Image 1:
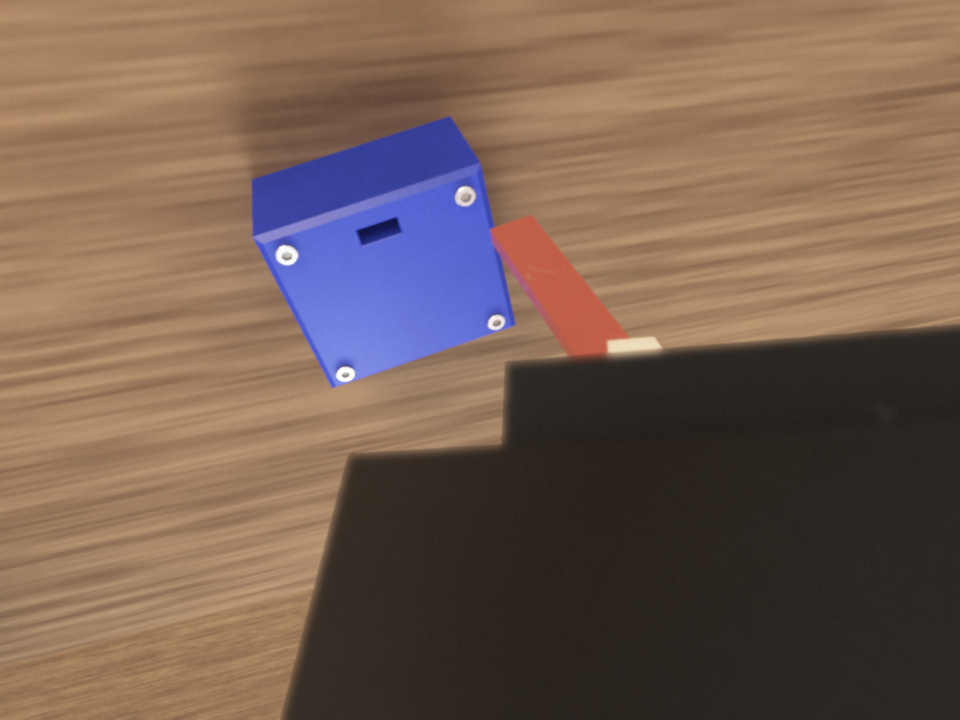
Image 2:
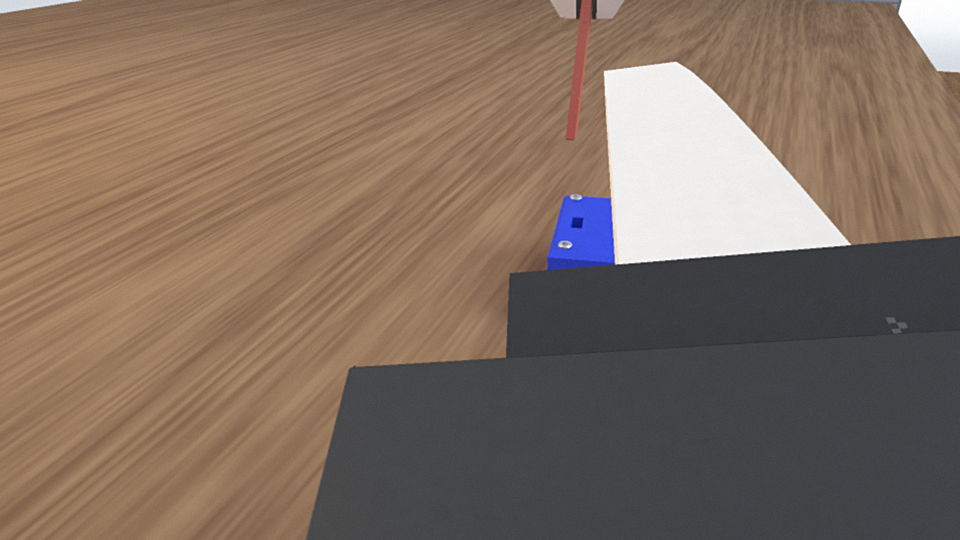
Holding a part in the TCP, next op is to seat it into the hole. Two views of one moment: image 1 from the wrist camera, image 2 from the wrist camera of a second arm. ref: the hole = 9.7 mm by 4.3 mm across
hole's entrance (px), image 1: (379, 232)
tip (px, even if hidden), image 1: (510, 227)
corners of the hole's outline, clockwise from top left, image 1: (356, 230), (396, 217), (402, 233), (362, 246)
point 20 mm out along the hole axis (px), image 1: (394, 278)
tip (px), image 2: (571, 137)
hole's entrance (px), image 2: (577, 222)
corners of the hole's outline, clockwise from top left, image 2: (572, 216), (583, 217), (581, 228), (570, 227)
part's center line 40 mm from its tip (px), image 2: (583, 32)
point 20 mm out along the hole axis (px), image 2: (579, 173)
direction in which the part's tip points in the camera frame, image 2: [-0.06, 0.89, 0.45]
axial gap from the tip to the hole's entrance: 24.9 mm
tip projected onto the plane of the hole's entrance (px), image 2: (568, 195)
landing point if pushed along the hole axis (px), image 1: (478, 175)
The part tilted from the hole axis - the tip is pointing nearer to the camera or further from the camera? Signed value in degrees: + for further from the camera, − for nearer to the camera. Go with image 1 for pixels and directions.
-4.2
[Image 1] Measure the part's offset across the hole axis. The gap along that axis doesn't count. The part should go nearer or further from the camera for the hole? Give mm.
Further, 2.7 mm.
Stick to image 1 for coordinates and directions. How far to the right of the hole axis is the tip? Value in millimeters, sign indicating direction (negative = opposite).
25.9
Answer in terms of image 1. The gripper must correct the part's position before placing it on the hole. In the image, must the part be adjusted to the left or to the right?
To the left
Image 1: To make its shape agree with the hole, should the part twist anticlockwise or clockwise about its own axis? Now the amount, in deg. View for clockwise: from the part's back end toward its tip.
anticlockwise, 1.7 deg
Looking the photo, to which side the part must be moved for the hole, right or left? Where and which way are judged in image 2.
Right
